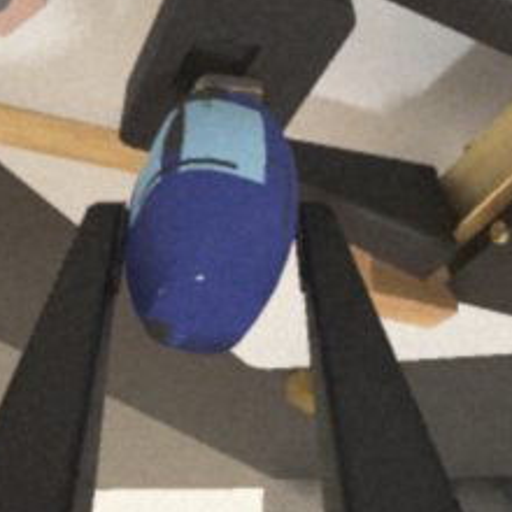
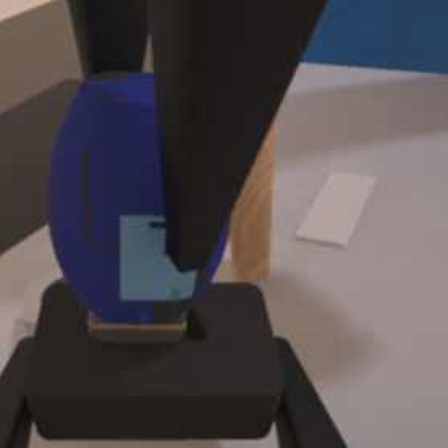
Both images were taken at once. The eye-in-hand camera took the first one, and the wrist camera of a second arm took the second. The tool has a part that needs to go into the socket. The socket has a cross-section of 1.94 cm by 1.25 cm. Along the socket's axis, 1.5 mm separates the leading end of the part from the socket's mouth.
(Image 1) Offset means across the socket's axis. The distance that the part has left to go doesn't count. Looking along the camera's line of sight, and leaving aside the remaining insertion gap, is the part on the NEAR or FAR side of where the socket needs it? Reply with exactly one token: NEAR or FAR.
FAR
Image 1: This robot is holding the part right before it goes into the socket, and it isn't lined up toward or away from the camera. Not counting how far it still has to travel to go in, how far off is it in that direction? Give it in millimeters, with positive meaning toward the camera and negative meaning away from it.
-6 mm
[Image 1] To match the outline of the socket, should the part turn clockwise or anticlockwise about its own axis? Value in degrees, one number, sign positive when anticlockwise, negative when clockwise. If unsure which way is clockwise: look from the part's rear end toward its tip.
-0.9
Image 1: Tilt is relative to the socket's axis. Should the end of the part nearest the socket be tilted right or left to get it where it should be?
left
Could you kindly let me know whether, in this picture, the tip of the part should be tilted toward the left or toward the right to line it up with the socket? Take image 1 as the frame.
The tip should be tilted toward the left.
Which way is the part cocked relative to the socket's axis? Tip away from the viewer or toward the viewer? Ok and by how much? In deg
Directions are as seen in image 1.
away, 3.5°
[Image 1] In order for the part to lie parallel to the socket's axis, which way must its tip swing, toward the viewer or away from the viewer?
toward
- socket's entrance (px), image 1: [211, 74]
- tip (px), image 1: [218, 101]
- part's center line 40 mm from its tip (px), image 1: [205, 272]
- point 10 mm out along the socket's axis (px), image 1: [210, 111]
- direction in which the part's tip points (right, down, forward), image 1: [0.03, -0.63, 0.77]
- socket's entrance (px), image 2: [159, 317]
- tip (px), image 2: [136, 324]
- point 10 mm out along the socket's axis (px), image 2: [160, 282]
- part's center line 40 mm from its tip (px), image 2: [142, 139]
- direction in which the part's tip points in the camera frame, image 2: [-0.04, 0.78, 0.62]
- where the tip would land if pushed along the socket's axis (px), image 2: [136, 329]
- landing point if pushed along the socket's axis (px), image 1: [218, 96]
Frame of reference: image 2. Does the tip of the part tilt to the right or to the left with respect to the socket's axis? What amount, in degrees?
left, 2.5°
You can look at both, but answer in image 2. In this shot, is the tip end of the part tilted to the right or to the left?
It's tilted to the left.
